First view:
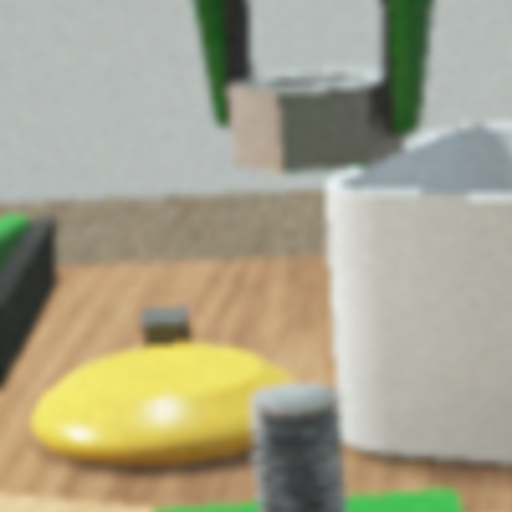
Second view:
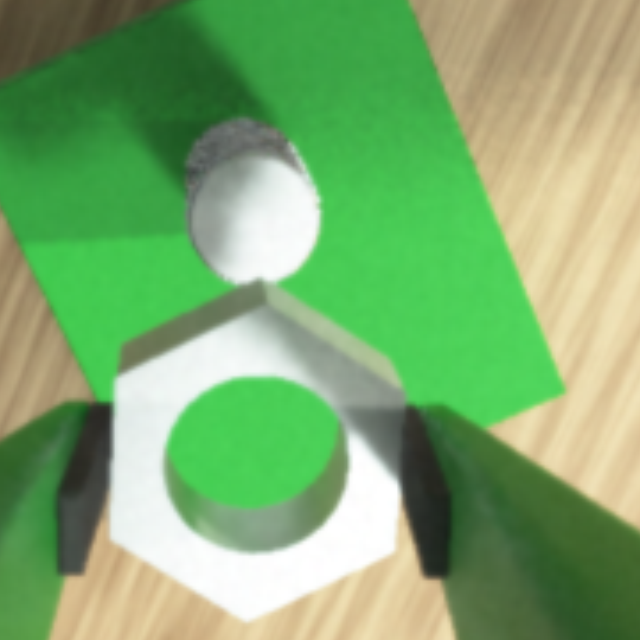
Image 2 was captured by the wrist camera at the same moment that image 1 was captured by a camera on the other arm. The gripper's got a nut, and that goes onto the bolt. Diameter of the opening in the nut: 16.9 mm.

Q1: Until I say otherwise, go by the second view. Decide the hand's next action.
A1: Shift the nut 2 mm right and 13 mm up in the image. Then push it straight on.
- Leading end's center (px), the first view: (320, 158)
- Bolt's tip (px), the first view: (295, 395)
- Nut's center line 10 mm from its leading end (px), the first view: (316, 100)
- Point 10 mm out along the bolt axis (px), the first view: (291, 338)
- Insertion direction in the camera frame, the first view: [0.05, 0.97, 0.22]
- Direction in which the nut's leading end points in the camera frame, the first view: [0.07, 0.97, 0.23]
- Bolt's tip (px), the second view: (253, 221)
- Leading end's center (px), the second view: (250, 425)
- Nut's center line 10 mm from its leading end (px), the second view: (255, 454)
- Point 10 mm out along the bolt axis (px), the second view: (257, 236)
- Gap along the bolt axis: 39 mm
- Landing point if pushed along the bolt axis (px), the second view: (238, 332)
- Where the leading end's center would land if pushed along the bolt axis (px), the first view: (332, 374)
